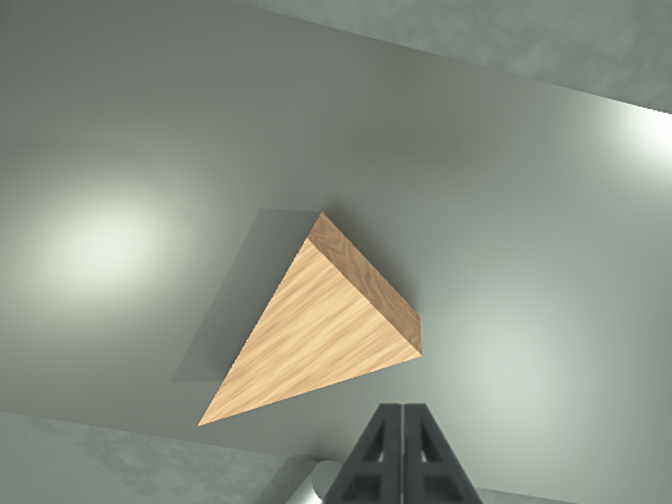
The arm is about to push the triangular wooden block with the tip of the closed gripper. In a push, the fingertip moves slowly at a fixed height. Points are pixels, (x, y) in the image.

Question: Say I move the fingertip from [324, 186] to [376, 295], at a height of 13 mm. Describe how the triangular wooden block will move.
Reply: It slides, and turns clockwise by about 25° (seen from above).
